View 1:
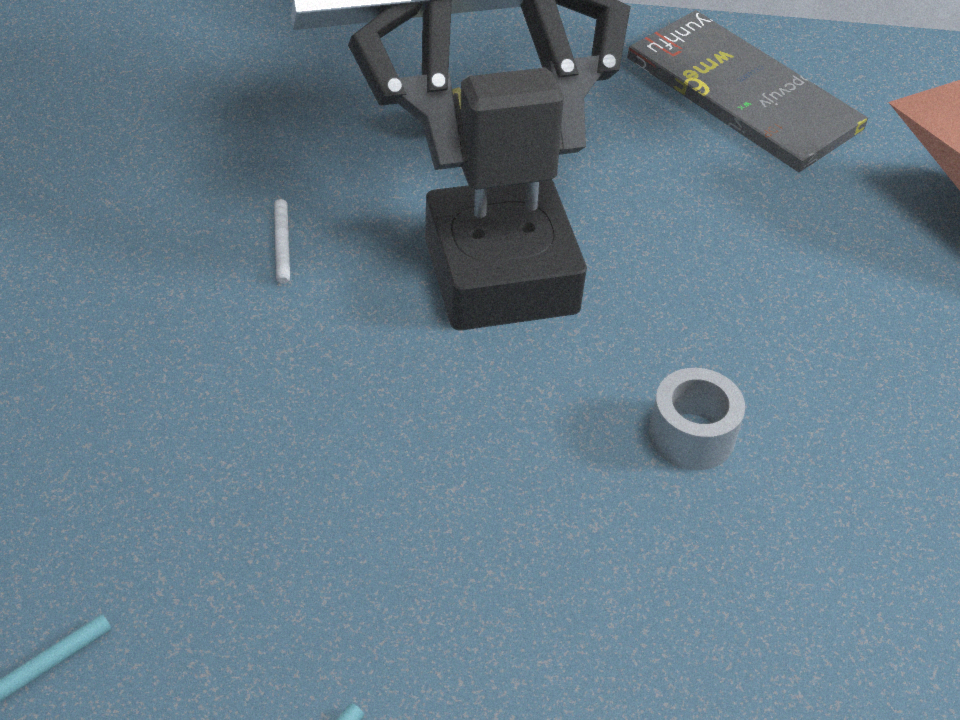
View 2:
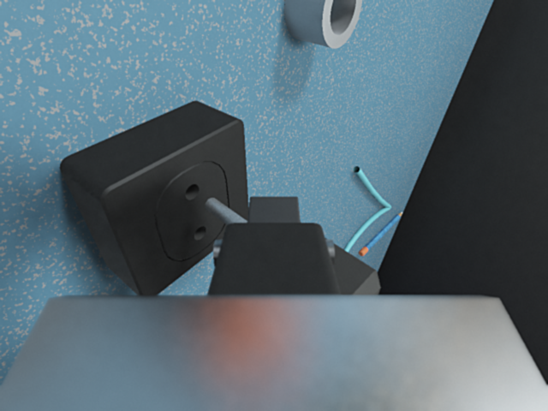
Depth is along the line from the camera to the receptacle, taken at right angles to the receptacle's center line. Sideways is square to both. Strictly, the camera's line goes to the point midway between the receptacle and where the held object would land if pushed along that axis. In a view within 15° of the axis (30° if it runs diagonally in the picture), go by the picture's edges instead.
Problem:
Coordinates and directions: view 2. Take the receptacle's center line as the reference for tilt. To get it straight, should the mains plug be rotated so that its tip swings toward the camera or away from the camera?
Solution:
Toward the camera
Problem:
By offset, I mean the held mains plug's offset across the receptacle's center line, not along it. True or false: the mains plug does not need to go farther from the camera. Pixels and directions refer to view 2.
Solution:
False
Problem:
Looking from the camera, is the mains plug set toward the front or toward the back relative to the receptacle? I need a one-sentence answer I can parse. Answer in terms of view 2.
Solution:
It is set toward the front.
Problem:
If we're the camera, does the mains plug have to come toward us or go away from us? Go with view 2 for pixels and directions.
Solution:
away from us
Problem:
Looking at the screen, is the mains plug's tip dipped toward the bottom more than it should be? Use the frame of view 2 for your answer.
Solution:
No
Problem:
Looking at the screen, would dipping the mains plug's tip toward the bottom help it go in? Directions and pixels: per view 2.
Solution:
Yes
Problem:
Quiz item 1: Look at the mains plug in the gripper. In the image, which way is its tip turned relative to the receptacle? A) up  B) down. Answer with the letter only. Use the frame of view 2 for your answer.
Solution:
A
